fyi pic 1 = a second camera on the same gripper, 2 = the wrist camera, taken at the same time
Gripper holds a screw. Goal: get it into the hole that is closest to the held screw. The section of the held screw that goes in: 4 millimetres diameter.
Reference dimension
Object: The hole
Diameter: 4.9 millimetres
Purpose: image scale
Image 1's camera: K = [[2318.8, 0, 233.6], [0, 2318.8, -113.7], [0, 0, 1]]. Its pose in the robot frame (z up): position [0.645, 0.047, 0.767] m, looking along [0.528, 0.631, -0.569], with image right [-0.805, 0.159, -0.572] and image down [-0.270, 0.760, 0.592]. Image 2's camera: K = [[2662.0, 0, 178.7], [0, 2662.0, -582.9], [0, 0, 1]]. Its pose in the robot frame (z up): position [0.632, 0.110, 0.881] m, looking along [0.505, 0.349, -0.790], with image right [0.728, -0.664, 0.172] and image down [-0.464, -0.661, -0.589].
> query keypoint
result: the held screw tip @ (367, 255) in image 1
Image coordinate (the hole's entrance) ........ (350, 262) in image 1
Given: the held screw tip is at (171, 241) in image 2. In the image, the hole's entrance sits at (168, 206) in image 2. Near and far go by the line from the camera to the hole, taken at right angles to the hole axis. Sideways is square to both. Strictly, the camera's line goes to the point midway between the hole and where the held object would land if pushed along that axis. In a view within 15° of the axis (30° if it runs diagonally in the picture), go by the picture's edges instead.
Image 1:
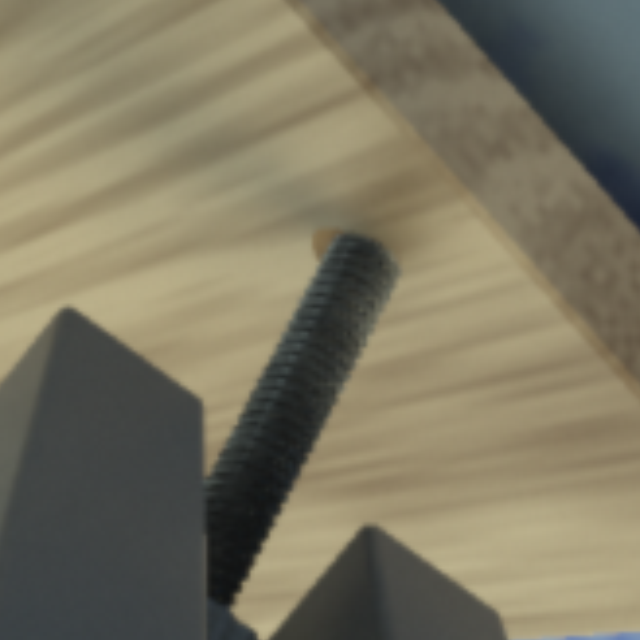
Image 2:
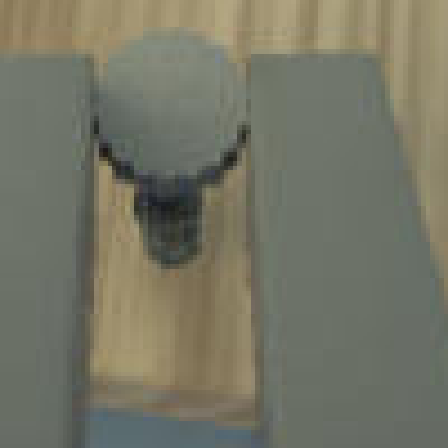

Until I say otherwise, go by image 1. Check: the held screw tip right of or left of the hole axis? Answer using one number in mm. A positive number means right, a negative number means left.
+0.4
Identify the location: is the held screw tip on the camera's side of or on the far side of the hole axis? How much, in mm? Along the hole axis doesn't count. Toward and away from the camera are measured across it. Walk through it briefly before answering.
Image 1: tip at (367, 255), hole at (350, 262)
Image 2: tip at (171, 241), hole at (168, 206)
Let g be the gap along the axis, d the offset away from image 1's camera, and s the offset to the right in image 1
s ≈ 0.4 mm
In image 1 it looks -0.8 mm out along the axis: 0.87 g + 0.49 d = -0.8
In image 2 it looks 1.1 mm across the axis (right is positive): -0.6 d - 0.8 s = 1.1
Solving: g = 0.4 mm, d = -2.4 mm
Answer: Camera's side, 2.4 mm
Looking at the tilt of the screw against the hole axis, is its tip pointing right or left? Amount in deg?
Left, 10 deg
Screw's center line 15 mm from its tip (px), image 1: (237, 508)
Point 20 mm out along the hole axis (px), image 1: (117, 556)
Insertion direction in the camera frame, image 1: [0.57, -0.59, 0.57]
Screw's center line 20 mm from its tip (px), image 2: (170, 128)
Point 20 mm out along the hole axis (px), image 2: (223, 92)
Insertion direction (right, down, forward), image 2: [-0.17, 0.59, 0.79]
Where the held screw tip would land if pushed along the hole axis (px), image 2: (170, 243)
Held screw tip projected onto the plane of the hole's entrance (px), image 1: (372, 249)
